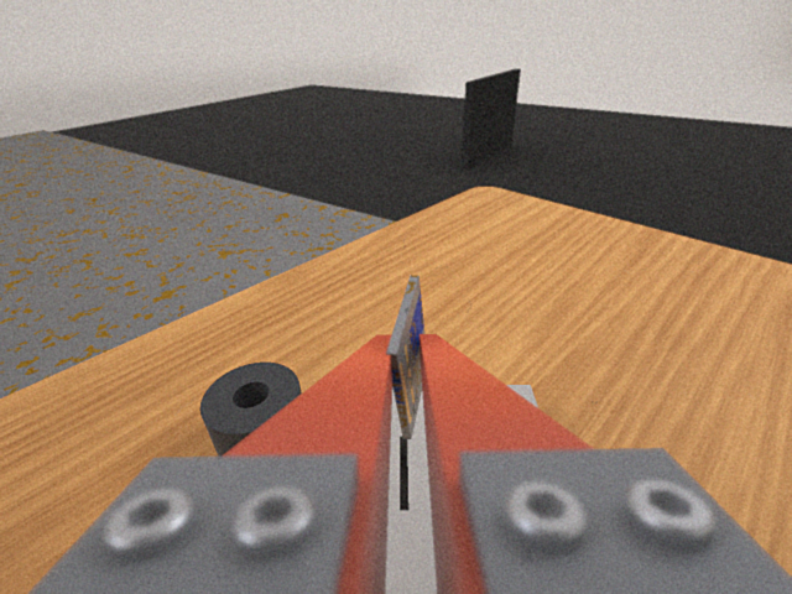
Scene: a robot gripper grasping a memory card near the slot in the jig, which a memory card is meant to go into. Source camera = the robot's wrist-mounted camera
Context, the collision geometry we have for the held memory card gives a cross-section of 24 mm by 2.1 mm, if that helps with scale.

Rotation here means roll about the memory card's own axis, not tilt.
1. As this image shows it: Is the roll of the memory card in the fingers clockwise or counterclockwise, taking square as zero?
clockwise

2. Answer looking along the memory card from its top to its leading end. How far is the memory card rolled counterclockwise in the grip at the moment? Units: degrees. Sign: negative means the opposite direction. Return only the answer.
-13

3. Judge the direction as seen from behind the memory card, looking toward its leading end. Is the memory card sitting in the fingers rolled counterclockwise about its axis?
no

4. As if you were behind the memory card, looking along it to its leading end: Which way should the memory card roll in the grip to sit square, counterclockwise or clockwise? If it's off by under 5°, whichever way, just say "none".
counterclockwise
